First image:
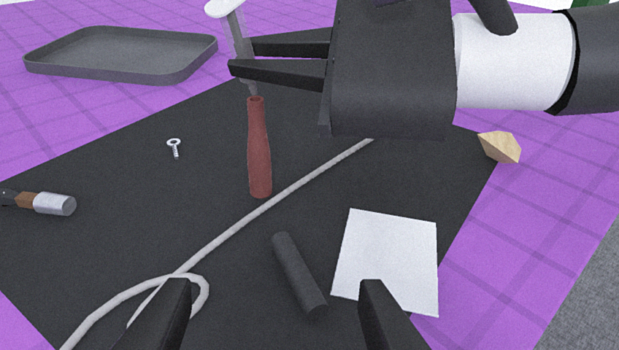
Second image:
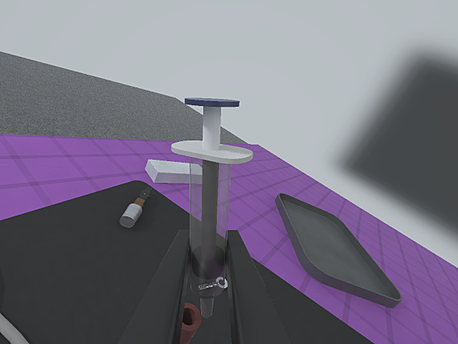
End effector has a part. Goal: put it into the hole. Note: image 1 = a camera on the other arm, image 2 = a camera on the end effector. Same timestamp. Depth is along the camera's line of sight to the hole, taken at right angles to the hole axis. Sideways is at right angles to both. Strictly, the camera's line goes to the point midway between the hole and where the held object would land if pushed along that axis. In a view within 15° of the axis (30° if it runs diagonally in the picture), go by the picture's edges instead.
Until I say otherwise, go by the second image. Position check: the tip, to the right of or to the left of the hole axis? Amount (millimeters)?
5.7 mm right
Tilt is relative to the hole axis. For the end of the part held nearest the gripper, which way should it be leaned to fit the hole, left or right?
right
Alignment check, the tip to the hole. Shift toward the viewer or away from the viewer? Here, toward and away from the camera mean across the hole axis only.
toward
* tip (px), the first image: (254, 92)
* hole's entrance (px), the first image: (255, 99)
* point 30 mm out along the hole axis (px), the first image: (252, 56)
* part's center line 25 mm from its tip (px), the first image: (246, 65)
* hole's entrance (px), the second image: (188, 316)
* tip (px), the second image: (206, 313)
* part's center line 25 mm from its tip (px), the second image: (207, 265)
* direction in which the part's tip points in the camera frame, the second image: [-0.05, 0.94, 0.33]
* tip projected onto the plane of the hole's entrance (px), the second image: (205, 314)
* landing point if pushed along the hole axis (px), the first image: (254, 94)
